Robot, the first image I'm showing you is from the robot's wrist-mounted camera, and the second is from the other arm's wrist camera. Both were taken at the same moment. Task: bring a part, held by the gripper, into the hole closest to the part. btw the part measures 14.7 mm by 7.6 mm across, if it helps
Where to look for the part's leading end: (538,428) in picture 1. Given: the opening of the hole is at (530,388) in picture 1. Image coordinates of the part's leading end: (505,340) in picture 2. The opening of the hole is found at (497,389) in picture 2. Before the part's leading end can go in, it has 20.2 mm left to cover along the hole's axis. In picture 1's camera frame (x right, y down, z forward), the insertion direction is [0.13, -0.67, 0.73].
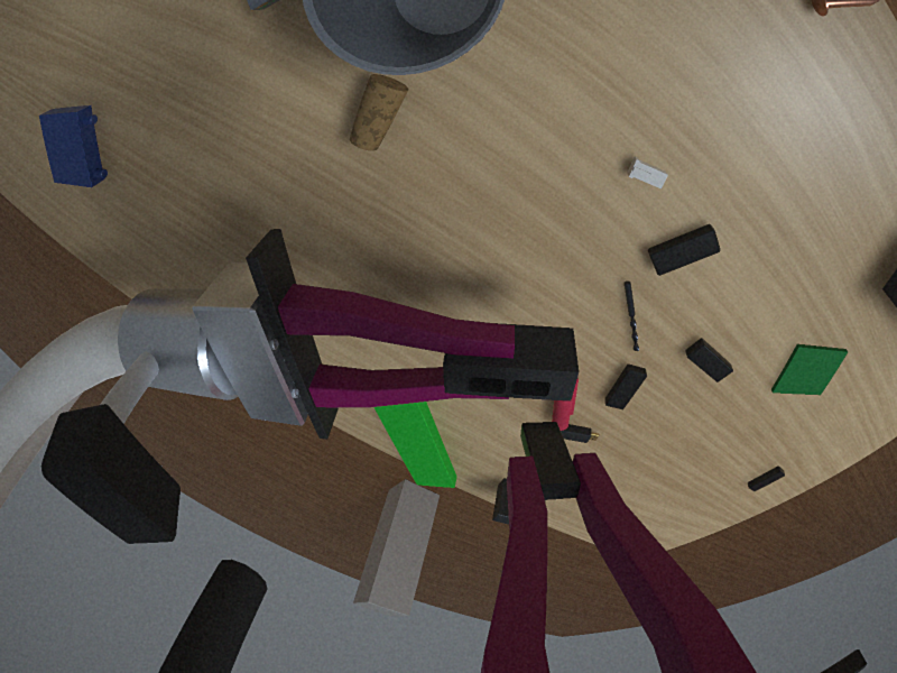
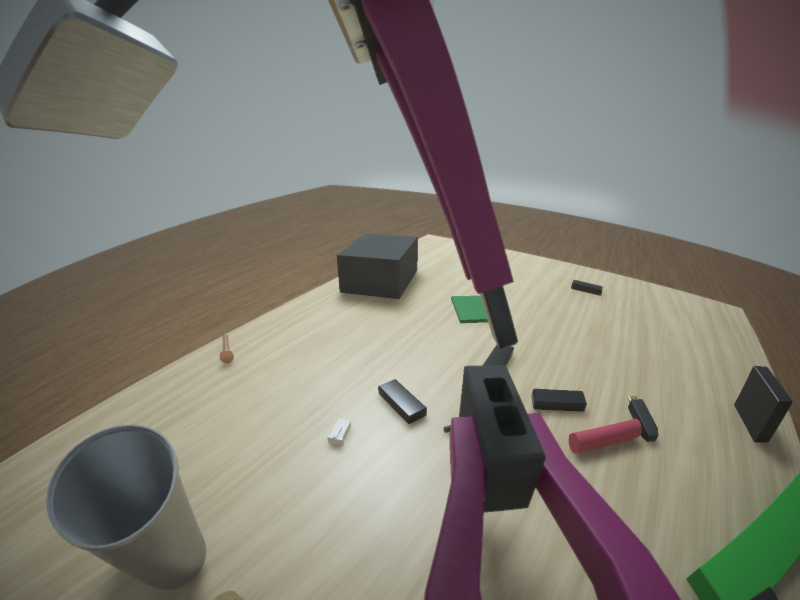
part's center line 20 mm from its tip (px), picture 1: (548,459)
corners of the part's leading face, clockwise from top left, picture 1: (523,423), (554,422), (552,433), (522,434)
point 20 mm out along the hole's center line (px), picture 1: (530,425)
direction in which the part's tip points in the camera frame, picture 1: [-0.01, -0.39, 0.92]
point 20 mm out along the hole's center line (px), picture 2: (504,345)
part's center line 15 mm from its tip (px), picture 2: (495,304)
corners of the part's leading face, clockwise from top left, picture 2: (495,337), (508,333), (516,344), (502,349)
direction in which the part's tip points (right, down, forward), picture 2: [0.33, 0.92, 0.22]
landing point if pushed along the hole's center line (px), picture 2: (498,384)
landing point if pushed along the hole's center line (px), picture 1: (537,390)

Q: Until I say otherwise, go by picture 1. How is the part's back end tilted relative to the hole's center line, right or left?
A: right

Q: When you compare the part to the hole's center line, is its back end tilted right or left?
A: right

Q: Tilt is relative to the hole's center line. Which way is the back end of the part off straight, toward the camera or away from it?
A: Toward the camera, by 19°.

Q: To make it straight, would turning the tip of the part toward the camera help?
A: Yes

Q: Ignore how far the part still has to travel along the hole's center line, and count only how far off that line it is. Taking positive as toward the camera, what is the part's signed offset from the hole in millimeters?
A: -1.5 mm

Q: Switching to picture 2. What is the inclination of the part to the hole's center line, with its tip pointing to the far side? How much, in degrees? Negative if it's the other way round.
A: -2

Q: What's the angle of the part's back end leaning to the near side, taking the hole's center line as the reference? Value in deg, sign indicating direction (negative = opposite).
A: -2

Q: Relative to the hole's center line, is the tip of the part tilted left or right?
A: right
